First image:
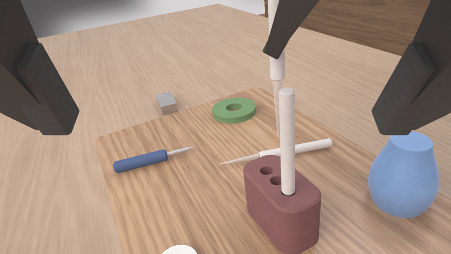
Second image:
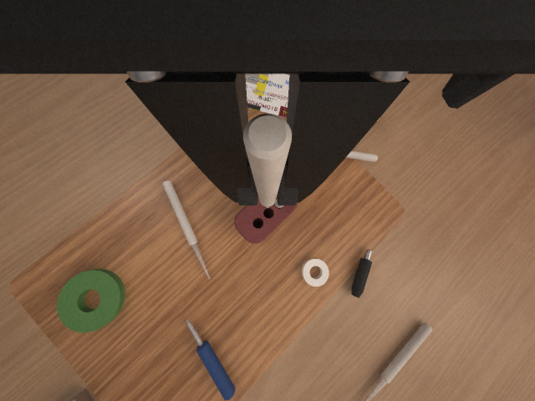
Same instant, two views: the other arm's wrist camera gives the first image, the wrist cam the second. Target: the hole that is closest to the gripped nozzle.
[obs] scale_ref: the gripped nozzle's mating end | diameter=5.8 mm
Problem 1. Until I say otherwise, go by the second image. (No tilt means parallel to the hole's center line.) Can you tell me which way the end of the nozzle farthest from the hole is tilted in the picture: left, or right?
Left
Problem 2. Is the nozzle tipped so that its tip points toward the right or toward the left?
Its tip points toward the right.
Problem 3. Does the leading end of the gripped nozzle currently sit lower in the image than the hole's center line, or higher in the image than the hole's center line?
higher
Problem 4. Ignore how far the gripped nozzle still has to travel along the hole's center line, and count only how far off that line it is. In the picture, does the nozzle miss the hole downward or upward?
It misses upward in the picture.
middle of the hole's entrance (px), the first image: x=276, y=180
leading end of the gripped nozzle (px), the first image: x=278, y=137
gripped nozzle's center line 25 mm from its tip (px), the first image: x=277, y=99
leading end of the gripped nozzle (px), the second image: x=267, y=207
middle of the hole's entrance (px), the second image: x=268, y=213
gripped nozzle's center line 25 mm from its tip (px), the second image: x=267, y=202
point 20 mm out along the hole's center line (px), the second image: x=271, y=210
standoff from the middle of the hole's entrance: 31.2 mm
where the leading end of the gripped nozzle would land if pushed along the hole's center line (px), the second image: x=264, y=211
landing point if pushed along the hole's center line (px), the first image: x=279, y=177
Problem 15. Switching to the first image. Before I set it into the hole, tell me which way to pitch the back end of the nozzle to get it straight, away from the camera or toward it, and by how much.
Toward the camera by 4.7°
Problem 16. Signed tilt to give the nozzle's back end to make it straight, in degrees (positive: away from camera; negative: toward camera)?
-4.7°
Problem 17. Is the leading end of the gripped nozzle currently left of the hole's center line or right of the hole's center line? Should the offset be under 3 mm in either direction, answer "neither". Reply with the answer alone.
neither
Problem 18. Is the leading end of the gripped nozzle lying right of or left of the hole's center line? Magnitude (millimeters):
2.0 mm right
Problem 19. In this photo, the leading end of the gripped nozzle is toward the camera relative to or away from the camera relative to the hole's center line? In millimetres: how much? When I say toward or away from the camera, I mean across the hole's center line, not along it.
3.4 mm away
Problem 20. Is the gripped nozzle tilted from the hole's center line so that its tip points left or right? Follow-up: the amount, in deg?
0.8 degrees left
